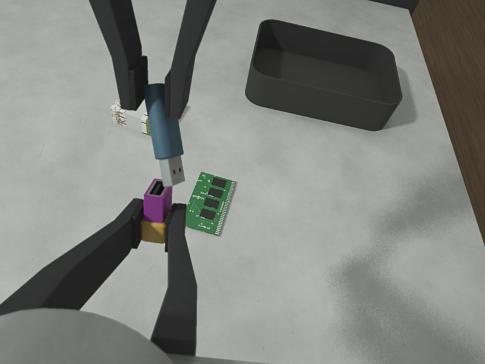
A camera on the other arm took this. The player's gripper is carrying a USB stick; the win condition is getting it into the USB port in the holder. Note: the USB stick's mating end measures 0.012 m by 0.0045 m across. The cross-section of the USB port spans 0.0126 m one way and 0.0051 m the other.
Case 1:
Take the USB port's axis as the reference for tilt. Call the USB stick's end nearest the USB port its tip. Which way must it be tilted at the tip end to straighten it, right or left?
left
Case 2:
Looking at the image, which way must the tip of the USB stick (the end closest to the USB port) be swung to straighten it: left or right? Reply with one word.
left
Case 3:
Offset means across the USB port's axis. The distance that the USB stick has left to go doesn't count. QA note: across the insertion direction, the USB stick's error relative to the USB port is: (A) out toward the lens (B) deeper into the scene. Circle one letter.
A
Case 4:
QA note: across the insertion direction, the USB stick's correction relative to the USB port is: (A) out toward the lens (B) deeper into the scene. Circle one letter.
B
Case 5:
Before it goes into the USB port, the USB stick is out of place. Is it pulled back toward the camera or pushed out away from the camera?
Pulled back
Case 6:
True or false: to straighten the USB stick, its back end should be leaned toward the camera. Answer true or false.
true
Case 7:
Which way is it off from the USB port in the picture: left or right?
Right
